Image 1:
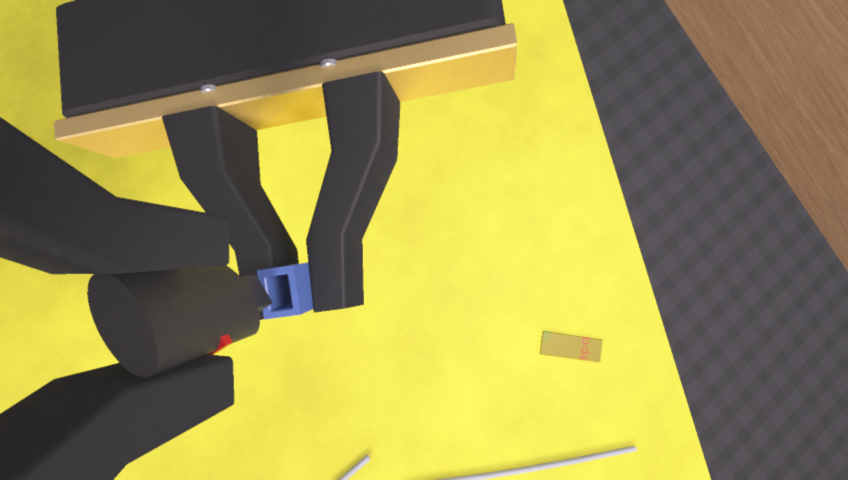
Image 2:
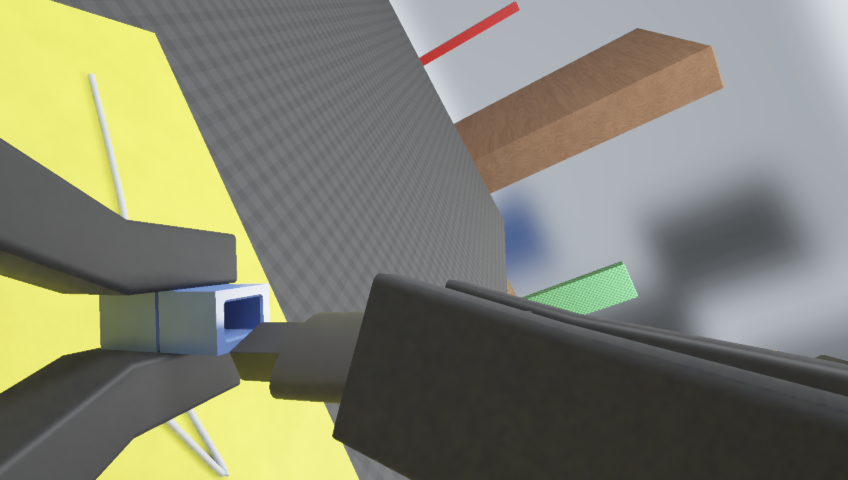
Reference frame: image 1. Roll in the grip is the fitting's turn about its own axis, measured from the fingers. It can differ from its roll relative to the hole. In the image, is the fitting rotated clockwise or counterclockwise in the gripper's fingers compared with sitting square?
counterclockwise

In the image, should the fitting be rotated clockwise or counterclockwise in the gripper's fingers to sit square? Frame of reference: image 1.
clockwise

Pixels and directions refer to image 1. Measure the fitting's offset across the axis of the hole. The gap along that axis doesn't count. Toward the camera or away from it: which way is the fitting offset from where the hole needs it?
Away

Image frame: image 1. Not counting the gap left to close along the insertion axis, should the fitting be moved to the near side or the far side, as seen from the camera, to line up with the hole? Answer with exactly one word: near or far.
near

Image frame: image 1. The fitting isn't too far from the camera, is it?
Yes, it is.

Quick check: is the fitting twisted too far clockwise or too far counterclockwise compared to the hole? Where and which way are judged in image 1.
counterclockwise
